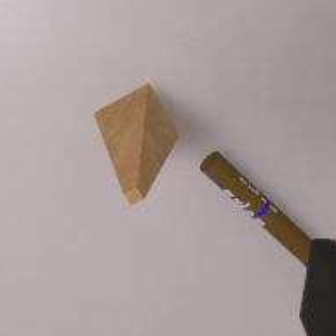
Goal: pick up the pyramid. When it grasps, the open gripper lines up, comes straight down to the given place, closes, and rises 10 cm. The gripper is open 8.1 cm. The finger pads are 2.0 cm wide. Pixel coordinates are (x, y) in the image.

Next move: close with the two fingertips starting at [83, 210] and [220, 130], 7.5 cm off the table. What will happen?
It's held firmly, and lifts cleanly.
